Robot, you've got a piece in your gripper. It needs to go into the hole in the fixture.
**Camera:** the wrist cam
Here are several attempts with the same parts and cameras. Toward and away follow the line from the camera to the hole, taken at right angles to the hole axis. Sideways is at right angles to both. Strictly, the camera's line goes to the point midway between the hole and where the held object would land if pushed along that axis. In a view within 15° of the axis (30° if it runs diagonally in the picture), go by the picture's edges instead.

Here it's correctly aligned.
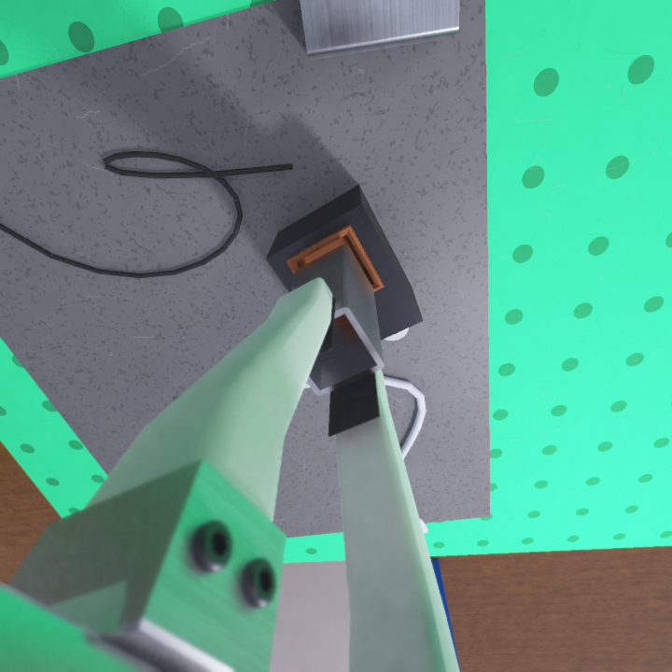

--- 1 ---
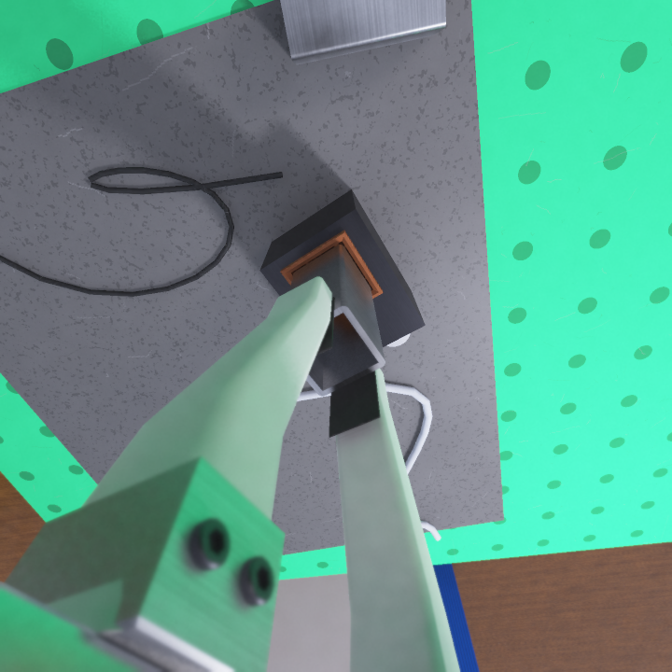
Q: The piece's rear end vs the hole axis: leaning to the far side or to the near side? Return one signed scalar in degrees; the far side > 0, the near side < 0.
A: 0.0
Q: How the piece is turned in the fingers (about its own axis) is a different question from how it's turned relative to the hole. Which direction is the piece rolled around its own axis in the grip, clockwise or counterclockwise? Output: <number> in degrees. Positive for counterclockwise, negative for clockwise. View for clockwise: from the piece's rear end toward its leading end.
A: +2.6
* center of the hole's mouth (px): [332, 282]
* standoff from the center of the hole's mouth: 0.0002 m

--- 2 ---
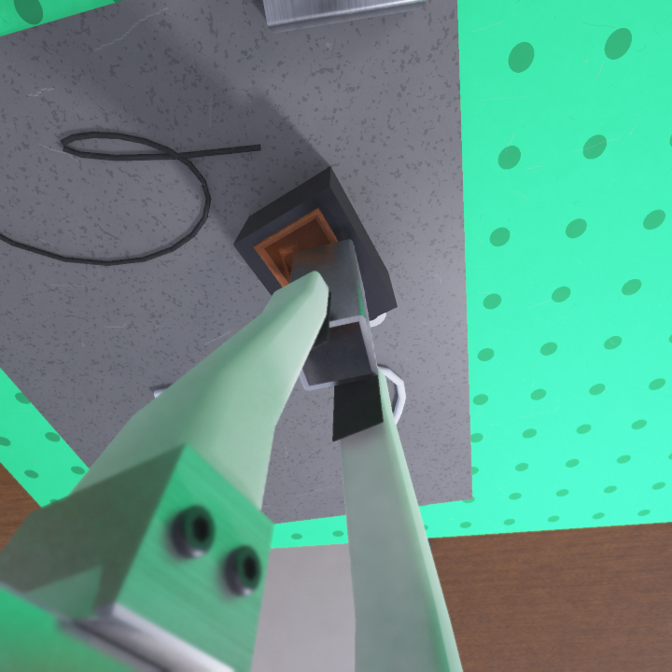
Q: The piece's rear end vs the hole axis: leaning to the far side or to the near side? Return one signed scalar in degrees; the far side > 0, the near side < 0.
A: +2.2
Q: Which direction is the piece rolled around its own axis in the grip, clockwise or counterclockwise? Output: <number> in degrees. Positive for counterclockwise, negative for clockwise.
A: -16.1
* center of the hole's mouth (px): [305, 260]
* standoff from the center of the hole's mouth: 0.0068 m

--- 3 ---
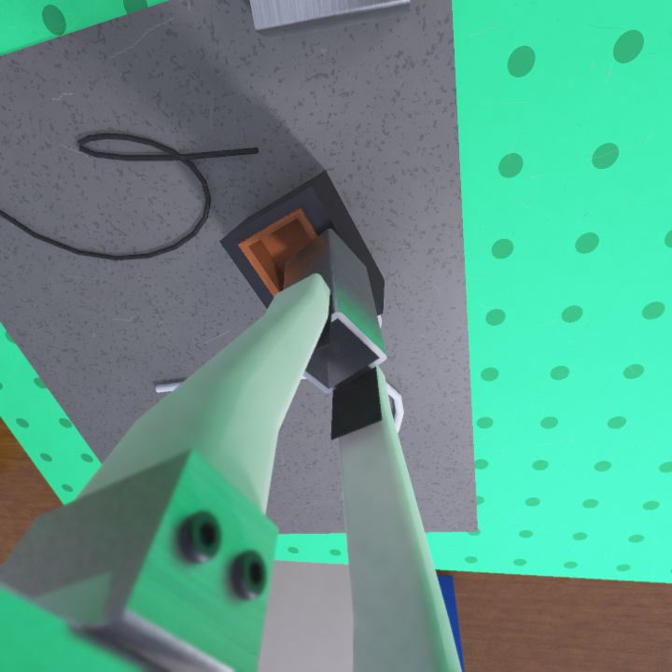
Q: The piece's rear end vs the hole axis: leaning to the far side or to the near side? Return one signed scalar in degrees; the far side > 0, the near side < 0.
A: +2.9
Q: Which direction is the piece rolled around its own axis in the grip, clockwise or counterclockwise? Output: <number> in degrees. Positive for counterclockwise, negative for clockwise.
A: +9.7
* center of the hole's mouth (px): [288, 259]
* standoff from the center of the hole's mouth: 0.0047 m

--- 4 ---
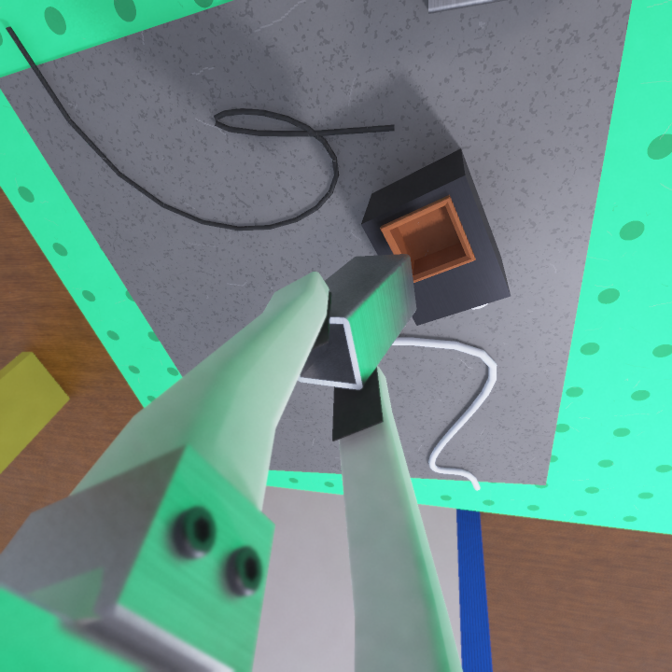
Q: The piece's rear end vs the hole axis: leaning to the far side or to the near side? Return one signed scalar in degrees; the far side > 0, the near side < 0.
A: -6.8
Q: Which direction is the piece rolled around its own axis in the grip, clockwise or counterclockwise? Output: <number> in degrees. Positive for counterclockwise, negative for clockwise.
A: -14.6
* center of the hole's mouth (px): [427, 244]
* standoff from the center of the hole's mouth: 0.0309 m

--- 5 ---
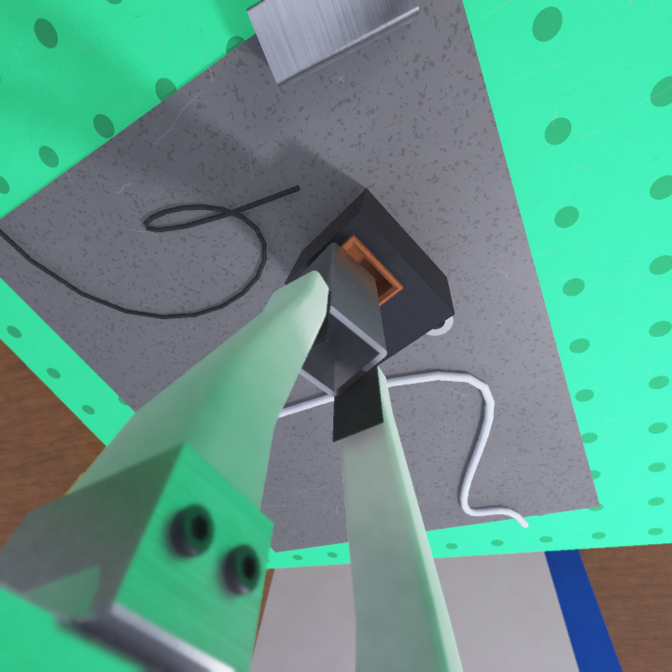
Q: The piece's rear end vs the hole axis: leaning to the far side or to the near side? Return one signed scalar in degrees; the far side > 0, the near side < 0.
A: -3.7
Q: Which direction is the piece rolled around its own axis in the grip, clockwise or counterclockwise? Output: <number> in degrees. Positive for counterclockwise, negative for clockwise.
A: +17.6
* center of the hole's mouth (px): [351, 285]
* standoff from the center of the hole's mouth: 0.0067 m

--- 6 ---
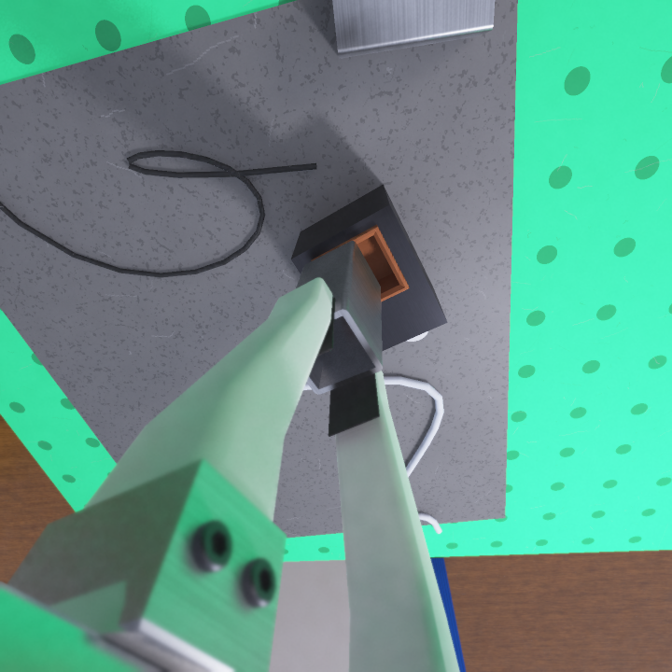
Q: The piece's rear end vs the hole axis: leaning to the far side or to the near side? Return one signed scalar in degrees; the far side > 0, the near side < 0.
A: +1.4
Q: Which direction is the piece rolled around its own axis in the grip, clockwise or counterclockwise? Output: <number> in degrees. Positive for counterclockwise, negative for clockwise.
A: 0.0
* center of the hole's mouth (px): [360, 275]
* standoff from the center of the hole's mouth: 0.0070 m

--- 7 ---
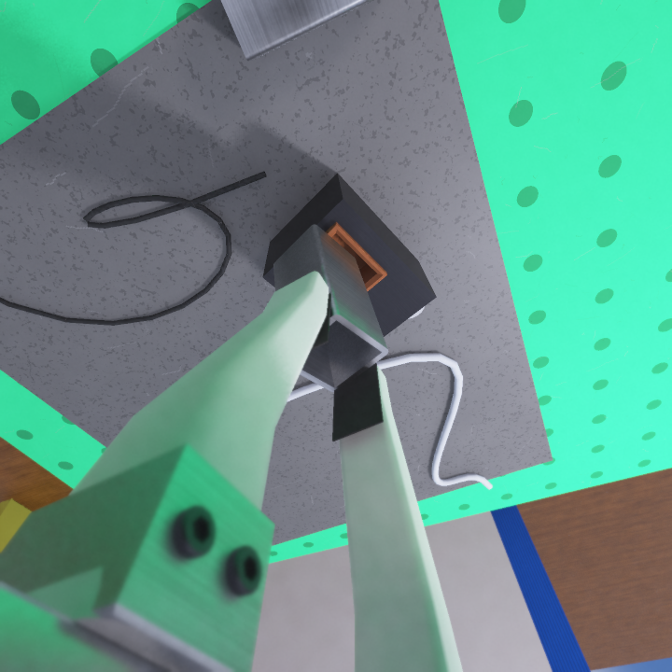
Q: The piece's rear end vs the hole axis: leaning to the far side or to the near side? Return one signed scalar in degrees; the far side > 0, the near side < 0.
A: +6.4
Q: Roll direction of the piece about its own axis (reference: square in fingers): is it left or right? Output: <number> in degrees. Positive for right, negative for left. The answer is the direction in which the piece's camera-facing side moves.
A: -15.3
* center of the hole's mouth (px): [335, 275]
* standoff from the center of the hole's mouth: 0.0024 m
